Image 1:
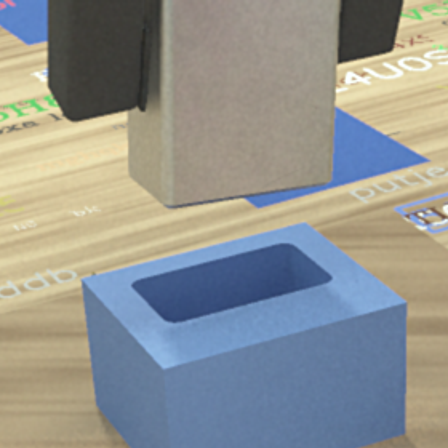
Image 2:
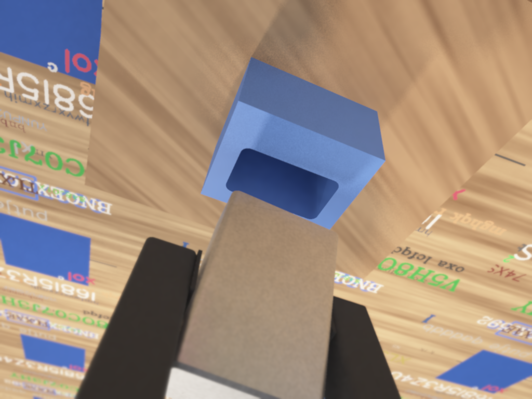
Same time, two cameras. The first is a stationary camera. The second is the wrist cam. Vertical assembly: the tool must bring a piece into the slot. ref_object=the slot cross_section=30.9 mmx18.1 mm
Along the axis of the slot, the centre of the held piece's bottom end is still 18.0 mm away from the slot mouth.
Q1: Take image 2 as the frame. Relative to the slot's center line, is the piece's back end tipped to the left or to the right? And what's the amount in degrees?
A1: 5.0° left
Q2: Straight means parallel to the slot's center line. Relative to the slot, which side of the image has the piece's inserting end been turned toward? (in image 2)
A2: Right
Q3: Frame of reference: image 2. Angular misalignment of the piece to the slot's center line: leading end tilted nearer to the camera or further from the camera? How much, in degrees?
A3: 0.1° further
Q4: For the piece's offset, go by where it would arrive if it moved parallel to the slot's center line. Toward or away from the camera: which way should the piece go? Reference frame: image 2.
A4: Away from the camera
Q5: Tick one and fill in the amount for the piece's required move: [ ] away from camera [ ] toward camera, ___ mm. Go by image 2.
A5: Away from camera, 1.0 mm
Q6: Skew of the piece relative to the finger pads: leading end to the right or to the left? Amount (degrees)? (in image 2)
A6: 4.8° right
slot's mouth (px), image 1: (231, 281)
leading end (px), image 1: (229, 181)
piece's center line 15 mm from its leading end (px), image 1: (230, 89)
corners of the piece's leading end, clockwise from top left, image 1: (132, 178), (286, 156), (328, 184), (168, 209)
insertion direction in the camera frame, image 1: [0.06, 0.81, 0.59]
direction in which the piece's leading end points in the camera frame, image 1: [0.00, 0.84, 0.54]
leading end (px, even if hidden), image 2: (276, 228)
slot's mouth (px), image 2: (281, 186)
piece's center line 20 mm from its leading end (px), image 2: (261, 291)
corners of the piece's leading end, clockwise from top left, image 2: (237, 189), (336, 232), (310, 262), (219, 225)
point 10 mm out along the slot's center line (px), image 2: (278, 209)
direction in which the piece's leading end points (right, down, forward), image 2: [0.19, -0.68, 0.71]
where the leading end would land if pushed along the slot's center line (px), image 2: (281, 183)
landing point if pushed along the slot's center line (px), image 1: (235, 283)
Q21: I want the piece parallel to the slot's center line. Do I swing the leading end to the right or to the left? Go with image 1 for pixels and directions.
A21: right
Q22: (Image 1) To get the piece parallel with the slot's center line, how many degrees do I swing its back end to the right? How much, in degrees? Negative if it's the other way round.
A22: -3.8
